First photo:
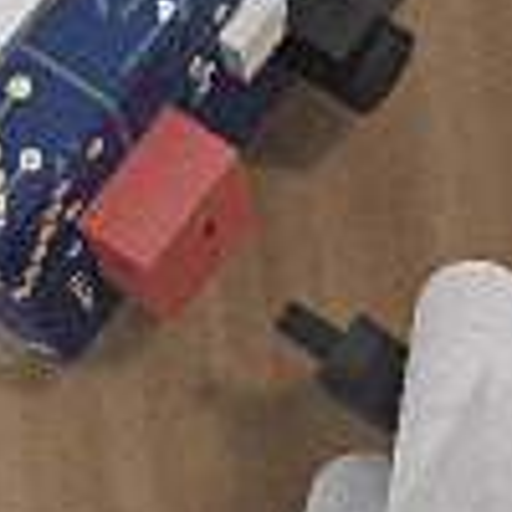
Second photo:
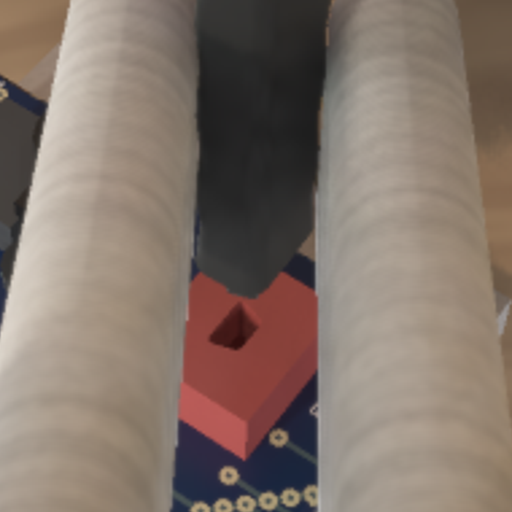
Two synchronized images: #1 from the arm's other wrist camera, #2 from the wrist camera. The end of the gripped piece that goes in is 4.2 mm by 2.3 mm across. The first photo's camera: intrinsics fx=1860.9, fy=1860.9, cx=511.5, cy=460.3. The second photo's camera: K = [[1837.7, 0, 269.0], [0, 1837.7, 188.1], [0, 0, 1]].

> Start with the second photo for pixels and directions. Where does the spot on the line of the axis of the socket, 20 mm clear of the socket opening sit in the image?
(241, 178)

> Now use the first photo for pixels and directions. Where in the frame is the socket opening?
(205, 241)

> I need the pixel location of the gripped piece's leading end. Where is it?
(285, 317)

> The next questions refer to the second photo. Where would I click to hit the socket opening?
(237, 327)

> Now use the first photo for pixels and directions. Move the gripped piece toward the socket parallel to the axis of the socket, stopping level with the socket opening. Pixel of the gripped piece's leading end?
(193, 256)

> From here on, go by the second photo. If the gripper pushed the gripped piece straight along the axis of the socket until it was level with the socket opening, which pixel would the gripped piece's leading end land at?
(251, 337)

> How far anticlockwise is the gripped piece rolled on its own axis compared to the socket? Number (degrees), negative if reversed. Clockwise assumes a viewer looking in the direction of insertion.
2

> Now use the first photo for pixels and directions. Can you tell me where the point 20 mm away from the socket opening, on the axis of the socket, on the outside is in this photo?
(428, 390)

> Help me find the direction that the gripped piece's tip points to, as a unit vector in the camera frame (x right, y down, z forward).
[-0.83, -0.55, 0.11]

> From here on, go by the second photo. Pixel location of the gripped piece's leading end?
(253, 280)

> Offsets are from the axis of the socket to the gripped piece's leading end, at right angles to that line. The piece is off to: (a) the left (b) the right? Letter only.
b

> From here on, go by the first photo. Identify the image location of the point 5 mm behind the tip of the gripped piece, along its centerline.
(341, 355)

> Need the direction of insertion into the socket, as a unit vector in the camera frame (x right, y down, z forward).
[-0.83, -0.55, 0.11]

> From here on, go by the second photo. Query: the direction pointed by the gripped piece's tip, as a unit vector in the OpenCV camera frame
[-0.03, 0.58, 0.81]

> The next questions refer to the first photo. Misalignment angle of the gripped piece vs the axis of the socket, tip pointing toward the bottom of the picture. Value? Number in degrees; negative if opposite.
0

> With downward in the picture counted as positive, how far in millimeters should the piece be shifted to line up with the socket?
-1 mm

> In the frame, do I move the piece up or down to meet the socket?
up
